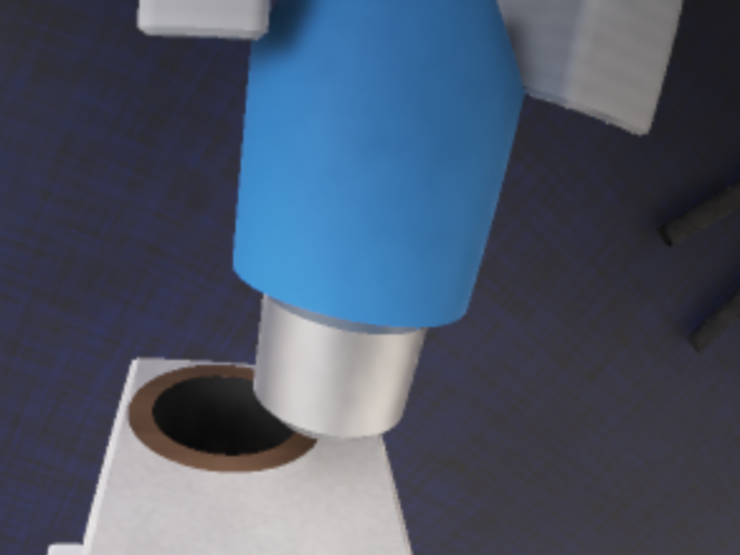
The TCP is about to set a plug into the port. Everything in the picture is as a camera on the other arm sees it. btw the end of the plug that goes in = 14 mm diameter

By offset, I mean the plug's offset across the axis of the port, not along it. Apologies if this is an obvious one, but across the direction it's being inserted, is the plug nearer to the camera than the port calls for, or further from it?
nearer
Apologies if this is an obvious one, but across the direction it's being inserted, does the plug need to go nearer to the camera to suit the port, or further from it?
further
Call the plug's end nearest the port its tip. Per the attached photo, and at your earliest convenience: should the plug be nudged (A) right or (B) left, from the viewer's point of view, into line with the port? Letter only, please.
B
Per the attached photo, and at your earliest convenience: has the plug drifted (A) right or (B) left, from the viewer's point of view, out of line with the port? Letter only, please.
A
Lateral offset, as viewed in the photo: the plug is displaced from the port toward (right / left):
Right
